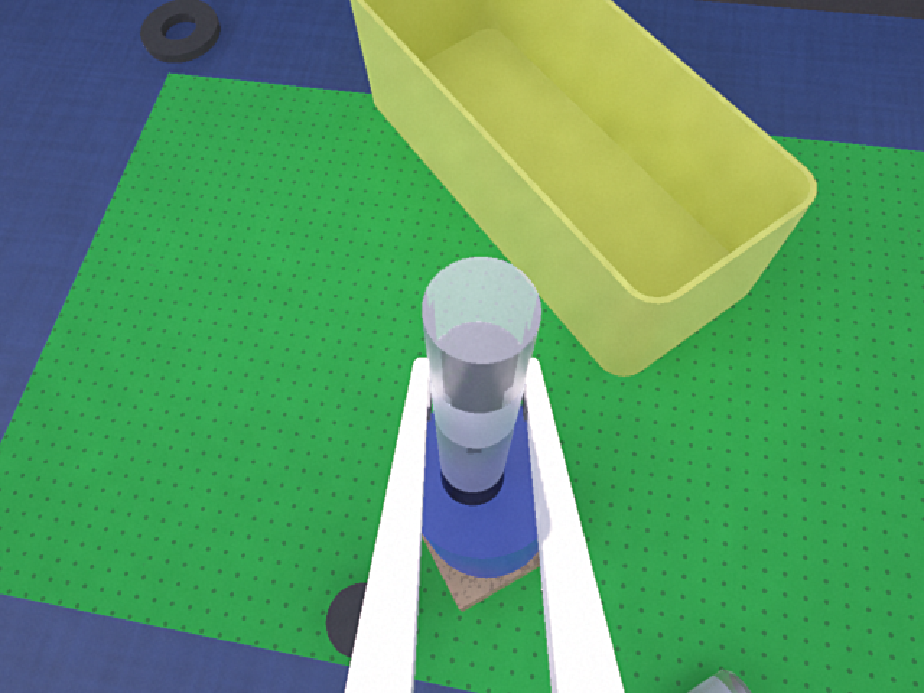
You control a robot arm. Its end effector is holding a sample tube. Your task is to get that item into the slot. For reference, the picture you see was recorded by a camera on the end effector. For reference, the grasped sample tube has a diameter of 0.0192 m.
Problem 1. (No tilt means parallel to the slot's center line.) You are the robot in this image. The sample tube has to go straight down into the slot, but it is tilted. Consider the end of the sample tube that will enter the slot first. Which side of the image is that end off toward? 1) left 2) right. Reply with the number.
1
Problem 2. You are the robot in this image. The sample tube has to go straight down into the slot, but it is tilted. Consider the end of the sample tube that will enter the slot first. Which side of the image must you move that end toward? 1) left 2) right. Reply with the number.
2
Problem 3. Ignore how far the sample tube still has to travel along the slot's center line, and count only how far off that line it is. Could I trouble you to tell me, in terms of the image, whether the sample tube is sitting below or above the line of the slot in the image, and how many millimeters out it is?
Above, 1 mm
